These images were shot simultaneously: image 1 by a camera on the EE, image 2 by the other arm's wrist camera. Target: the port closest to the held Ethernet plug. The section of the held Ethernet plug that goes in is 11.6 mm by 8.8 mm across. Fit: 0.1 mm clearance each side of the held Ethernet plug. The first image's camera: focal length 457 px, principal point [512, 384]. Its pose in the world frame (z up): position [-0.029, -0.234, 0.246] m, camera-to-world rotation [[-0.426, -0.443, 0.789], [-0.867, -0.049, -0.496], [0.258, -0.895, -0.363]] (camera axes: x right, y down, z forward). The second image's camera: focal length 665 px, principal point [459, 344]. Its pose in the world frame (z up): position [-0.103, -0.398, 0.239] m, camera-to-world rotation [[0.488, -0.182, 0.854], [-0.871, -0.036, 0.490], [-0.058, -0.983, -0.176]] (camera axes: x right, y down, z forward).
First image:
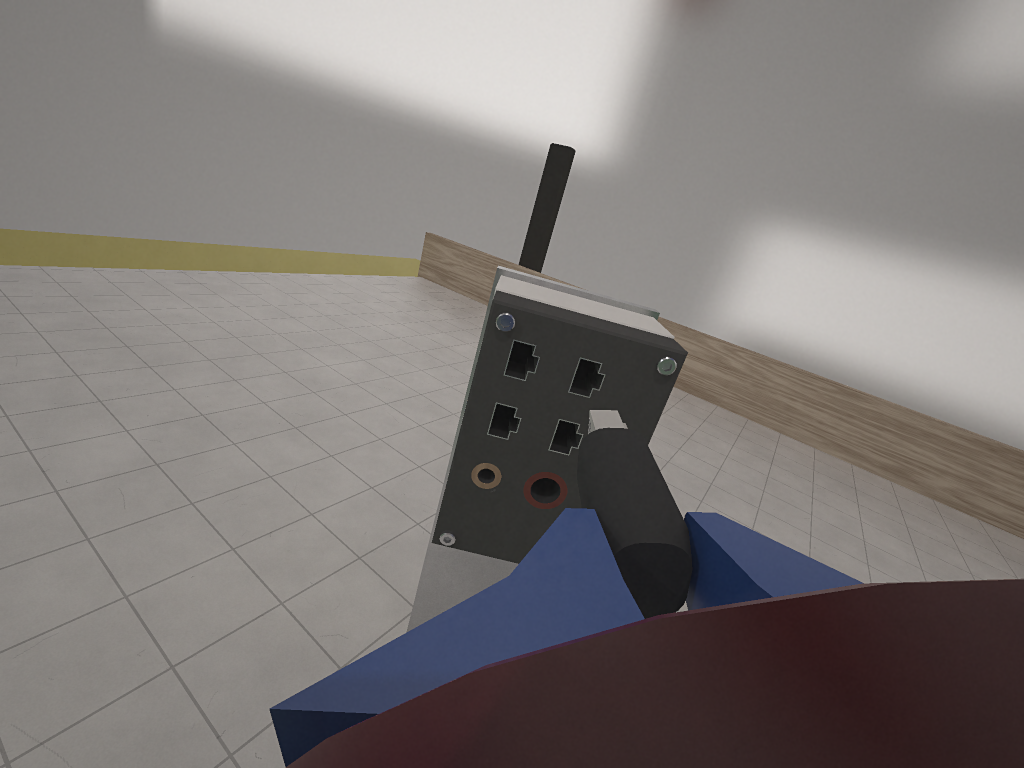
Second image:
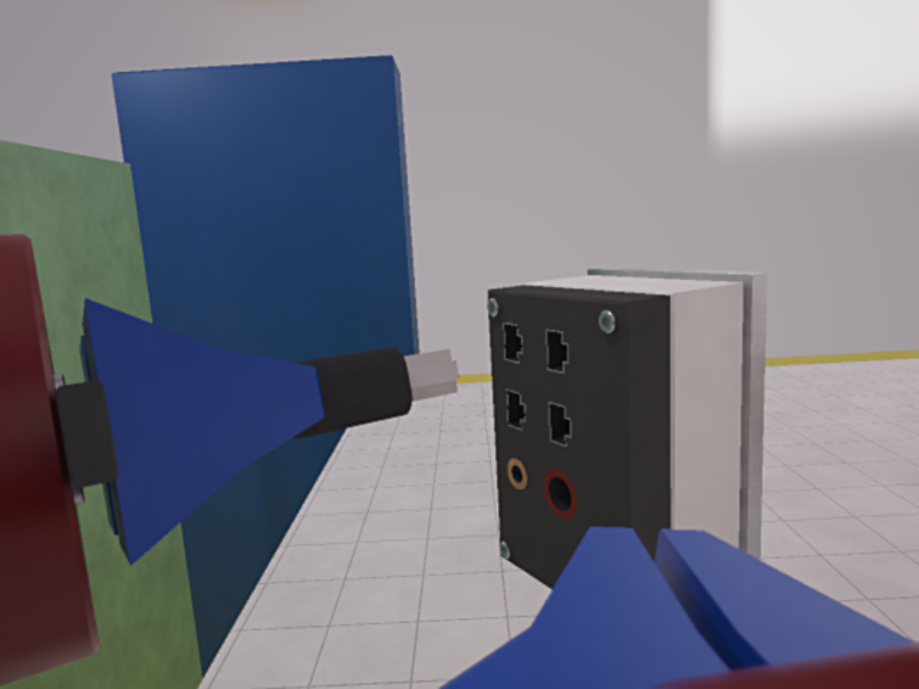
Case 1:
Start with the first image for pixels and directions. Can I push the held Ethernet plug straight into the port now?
Not yet. Roll the held Ethernet plug 15° clockwise, as seen from its tail end. Then push it straight in.
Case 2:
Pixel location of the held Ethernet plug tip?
[601, 431]
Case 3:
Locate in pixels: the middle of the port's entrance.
[584, 378]
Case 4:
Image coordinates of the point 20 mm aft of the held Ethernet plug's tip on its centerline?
[615, 476]
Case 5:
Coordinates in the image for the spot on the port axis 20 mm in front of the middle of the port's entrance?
[592, 403]
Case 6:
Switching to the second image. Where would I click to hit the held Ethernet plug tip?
[448, 371]
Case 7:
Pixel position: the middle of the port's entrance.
[555, 351]
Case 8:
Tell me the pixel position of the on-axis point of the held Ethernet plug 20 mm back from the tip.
[380, 384]
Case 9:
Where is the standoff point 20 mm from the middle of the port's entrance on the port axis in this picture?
[500, 361]
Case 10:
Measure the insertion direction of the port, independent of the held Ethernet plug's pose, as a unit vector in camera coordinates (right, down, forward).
[0.84, -0.14, 0.52]
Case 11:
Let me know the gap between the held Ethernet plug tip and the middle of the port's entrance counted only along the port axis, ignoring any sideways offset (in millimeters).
37.0
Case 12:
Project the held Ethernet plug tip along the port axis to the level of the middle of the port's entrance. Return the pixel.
[555, 351]
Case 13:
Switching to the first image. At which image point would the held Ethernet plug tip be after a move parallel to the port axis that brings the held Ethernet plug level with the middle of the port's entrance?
[585, 377]
